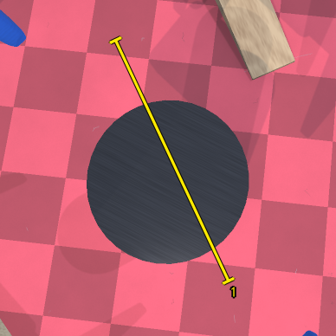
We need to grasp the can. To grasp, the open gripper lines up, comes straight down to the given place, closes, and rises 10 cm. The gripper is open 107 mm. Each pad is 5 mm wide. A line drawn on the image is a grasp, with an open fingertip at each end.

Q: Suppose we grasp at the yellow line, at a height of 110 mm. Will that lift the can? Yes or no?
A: Yes
